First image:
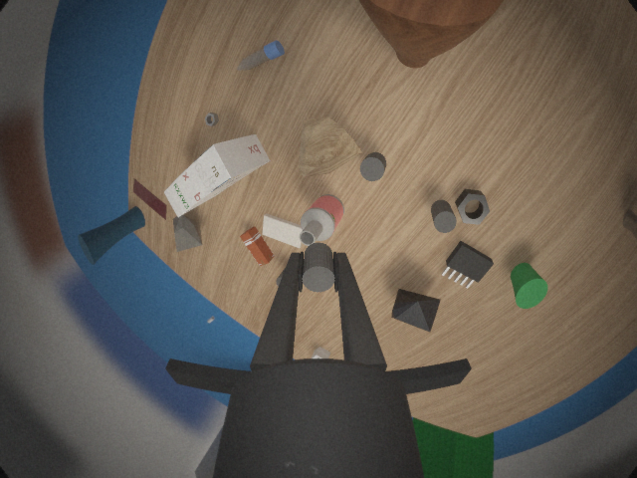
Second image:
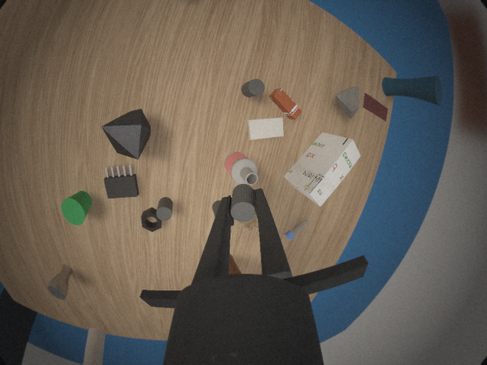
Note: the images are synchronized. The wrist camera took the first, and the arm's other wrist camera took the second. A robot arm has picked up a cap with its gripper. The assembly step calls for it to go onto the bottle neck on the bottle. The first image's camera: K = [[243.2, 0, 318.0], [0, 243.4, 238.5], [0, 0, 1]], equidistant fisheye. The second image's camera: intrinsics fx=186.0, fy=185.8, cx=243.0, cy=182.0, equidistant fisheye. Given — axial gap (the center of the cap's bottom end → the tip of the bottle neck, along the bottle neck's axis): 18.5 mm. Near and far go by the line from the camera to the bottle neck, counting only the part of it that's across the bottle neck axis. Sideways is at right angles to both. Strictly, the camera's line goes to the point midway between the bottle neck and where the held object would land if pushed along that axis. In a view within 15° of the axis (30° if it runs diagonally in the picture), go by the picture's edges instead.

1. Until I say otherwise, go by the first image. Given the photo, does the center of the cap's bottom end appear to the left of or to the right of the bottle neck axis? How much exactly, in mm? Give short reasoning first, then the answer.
Leading end at (318, 254), bottle neck at (307, 238)
Gap along the axis ≈ 18.5 mm
Pushed straight on, it lands at (326, 241)
Its miss has a component of 17.8 px to the right
Scale that way ≈ 1.39 px/mm
Offset = 17.8 / 1.39 = 12.8 mm
So: Right, 12.8 mm
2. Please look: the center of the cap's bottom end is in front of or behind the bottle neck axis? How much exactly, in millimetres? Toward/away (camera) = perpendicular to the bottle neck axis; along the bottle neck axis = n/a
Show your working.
The first image: leading end at (318, 254), bottle neck at (307, 238)
The second image: leading end at (243, 193), bottle neck at (251, 179)
Let g be the gap along the axis, d the offset away from the first image's camera, and s the offset to the right in the first image
s ≈ 12.8 mm
In the first image it looks 3.9 mm out along the axis: 0.59 g + 0.81 d - 0.05 s = 3.9
In the second image it looks 3.4 mm out along the axis: 0.47 g - 0.5 d - 0.73 s = 3.4
Solving: g = 18.6 mm, d = -8.0 mm
So: In front, 8.0 mm
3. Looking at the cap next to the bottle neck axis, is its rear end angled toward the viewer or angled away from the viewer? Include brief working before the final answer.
Leading end at (318, 254)
20 mm back along its center line: (318, 272)
If it were straight, that would be at (307, 272)
The difference has a component of 4.6 px toward the viewer
At about 1.27 px/mm, that's 4.6 / 1.27 = 3.6 mm
Its rear end leans asin(3.6 / 20) = 10° that way, so its leading end points away from the viewer
So: Toward
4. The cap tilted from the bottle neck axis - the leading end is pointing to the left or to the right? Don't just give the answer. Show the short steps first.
Leading end at (318, 254)
20 mm back along its center line: (318, 272)
If it were straight, that would be at (307, 272)
The difference has a component of 9.0 px to the right
At about 1.71 px/mm, that's 9.0 / 1.71 = 5.3 mm
Its rear end leans asin(5.3 / 20) = 15° that way, so its leading end points to the left
So: Left
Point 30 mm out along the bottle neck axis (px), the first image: (290, 260)
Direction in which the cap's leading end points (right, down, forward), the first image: [0.00, -0.47, 0.88]
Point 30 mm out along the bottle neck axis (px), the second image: (264, 191)
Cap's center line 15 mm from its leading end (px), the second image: (243, 203)
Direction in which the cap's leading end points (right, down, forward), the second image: [0.00, -0.47, 0.88]
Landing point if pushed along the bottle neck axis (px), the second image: (237, 185)
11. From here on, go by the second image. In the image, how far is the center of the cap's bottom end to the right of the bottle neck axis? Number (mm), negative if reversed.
-14.2
